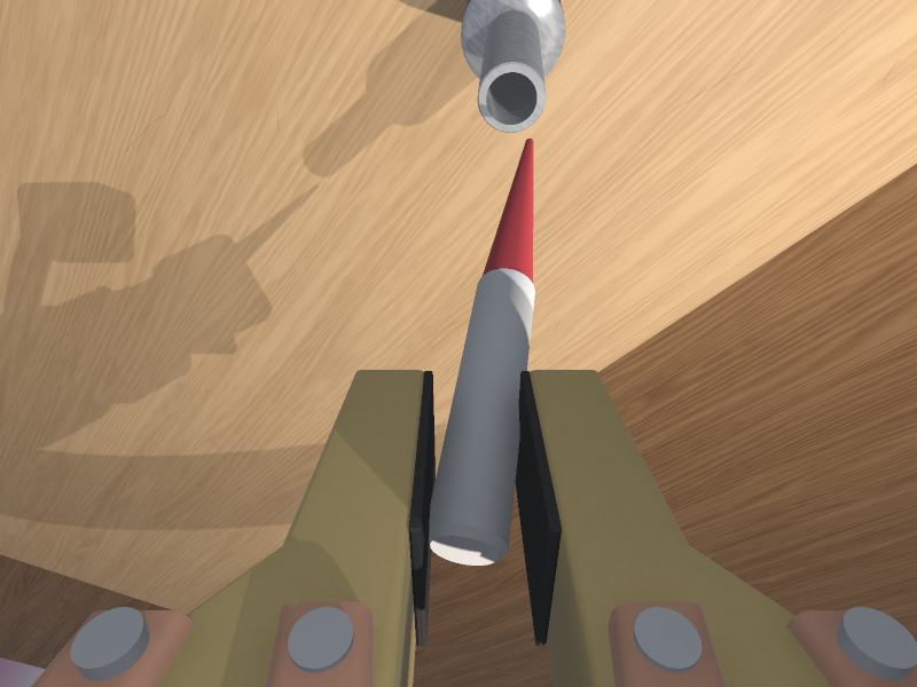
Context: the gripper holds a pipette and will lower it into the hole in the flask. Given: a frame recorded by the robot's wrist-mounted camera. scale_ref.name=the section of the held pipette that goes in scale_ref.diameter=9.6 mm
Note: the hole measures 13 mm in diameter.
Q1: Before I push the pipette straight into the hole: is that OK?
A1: No. Swing the pipette's back end 5° right and 4° to the near side, pivoting on its leading end. Shift the pipette 0.4 cm left and 0.6 cm to the near side. Then guide it straight in.

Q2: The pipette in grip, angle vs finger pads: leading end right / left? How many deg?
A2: right, 9°
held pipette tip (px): (529,142)
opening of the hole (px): (511,99)
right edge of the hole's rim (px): (537,97)
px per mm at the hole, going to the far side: 4.0
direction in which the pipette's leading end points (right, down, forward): [0.16, -0.73, 0.67]
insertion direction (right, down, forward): [0.08, -0.68, 0.73]
